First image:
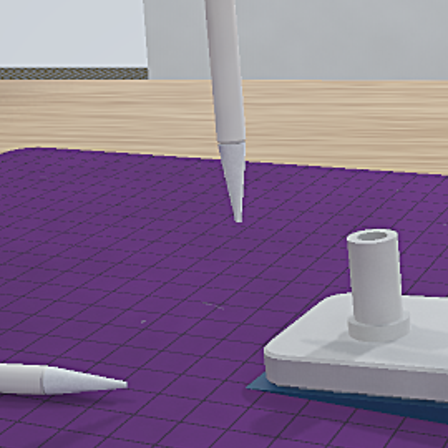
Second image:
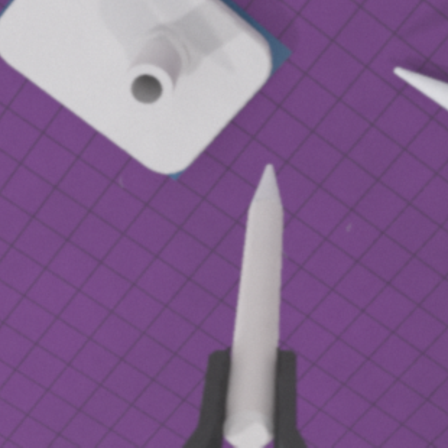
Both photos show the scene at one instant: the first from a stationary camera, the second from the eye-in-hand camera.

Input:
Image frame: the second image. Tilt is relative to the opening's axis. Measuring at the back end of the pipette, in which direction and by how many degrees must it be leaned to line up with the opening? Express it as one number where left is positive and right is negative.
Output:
-2.0°
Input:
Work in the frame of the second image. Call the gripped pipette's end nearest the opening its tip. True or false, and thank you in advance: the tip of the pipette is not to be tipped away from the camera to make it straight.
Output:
False
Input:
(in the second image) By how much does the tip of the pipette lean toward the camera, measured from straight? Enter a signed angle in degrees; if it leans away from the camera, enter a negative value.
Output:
3.9°
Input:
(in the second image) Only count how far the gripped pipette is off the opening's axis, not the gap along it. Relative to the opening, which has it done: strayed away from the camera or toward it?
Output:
away
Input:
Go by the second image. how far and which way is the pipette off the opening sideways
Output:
37.0 mm right
